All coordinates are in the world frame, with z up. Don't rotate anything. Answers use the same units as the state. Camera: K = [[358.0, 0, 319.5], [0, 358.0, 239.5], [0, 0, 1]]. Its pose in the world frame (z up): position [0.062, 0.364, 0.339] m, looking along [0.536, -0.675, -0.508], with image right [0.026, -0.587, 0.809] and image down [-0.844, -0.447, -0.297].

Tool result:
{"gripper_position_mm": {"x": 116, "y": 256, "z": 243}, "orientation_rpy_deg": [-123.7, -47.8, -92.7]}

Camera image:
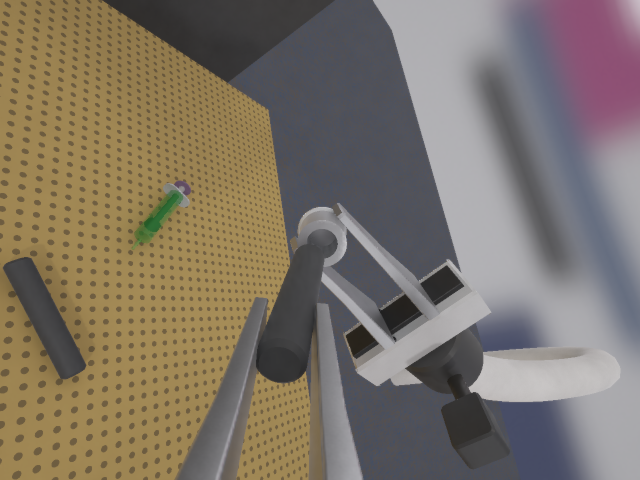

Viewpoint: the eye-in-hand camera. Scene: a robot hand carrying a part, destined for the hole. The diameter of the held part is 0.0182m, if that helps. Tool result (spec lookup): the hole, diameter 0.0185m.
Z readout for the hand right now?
243 mm

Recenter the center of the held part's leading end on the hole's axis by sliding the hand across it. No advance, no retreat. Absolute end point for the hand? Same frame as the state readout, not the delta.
{"x": 121, "y": 257, "z": 253}

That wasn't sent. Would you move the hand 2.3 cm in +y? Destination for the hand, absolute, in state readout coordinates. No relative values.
{"x": 116, "y": 279, "z": 243}
